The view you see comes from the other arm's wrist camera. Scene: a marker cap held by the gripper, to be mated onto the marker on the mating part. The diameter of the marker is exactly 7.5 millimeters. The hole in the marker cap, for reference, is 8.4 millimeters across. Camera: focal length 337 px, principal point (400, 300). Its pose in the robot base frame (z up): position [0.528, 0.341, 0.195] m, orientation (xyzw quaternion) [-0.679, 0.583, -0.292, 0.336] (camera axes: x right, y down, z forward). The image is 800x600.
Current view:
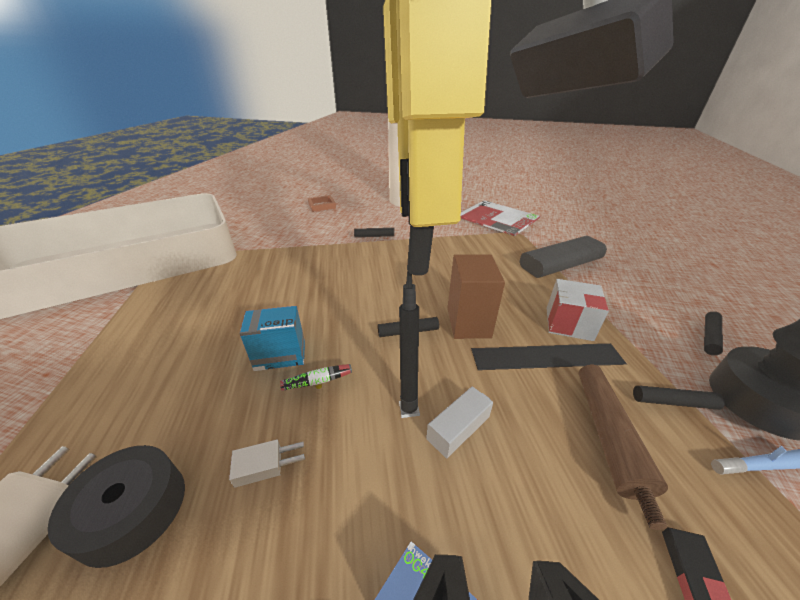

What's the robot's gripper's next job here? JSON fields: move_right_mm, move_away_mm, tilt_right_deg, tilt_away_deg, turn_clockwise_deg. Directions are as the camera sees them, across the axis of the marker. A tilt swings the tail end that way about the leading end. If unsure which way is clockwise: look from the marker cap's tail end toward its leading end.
{"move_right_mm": -4.3, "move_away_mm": 1.6, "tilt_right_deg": -4, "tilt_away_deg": 11, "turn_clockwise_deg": 0}

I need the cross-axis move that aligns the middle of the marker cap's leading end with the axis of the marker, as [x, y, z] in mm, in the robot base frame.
[1.1, 4.5, -0.3]

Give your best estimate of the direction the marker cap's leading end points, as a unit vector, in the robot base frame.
[0.07, 0.05, -1.00]

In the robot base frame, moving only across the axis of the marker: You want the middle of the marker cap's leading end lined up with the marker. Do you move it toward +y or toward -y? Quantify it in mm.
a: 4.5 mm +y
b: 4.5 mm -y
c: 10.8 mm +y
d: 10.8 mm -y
a

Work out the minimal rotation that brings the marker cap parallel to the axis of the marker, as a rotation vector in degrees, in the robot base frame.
[-5, 11, 0]
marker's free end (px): (409, 271)
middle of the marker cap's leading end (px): (417, 269)
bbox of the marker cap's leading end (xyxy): [406, 263, 428, 276]
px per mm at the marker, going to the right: 1.9
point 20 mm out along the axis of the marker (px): (409, 234)
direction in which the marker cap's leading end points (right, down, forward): [-0.05, 0.75, 0.66]
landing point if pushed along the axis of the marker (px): (417, 272)
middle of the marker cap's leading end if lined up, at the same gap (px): (409, 268)
